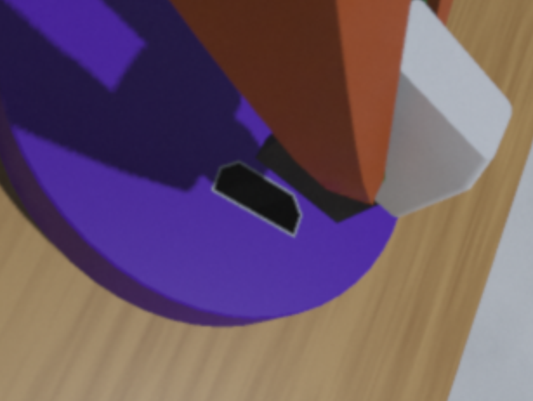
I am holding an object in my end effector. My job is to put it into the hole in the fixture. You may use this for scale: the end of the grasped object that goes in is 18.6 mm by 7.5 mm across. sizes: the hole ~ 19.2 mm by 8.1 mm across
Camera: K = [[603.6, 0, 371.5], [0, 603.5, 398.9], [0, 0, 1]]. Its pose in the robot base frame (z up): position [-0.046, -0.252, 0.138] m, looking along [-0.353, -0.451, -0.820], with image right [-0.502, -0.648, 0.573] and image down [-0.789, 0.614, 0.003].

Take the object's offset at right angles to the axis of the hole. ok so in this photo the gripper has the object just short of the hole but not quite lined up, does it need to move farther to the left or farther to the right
farther to the right
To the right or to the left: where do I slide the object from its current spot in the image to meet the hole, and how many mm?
To the right, 1.3 mm
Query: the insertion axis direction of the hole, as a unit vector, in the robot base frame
[0.00, 0.00, -1.00]
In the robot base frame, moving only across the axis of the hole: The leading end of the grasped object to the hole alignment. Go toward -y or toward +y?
-y
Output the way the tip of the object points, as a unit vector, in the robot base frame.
[0.00, 0.00, -1.00]
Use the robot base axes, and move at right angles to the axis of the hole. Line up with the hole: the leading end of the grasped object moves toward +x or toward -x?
+x
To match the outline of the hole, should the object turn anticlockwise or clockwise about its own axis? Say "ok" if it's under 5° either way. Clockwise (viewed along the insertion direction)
anticlockwise
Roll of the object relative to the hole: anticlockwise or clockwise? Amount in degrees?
8° clockwise
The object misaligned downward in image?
Yes
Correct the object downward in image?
No
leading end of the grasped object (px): [305, 176]
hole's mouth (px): [261, 196]
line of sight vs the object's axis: 34°
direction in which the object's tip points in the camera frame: [-0.57, 0.00, 0.82]
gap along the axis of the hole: 21.8 mm
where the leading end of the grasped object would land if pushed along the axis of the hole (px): [255, 207]
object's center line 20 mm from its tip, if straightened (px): [368, 137]
